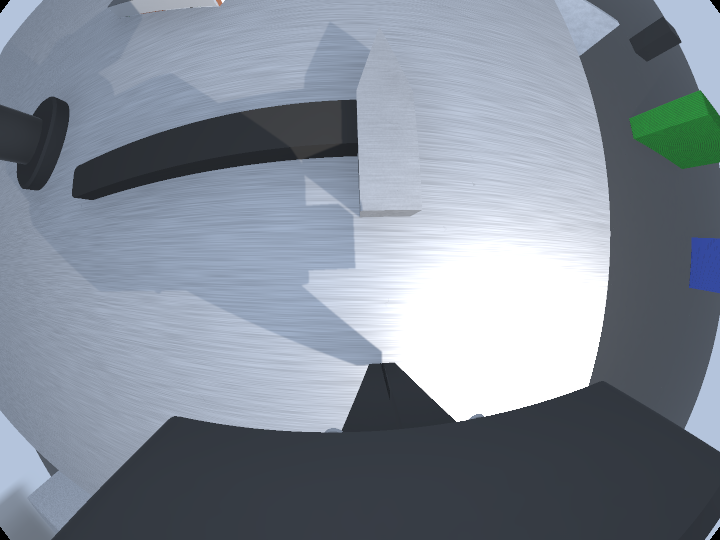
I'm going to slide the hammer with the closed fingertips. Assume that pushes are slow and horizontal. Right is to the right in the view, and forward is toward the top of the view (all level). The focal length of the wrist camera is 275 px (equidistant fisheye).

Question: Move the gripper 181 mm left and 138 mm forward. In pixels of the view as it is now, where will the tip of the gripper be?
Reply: (108, 139)

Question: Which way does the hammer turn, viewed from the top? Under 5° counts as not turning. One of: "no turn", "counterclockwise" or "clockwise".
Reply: clockwise
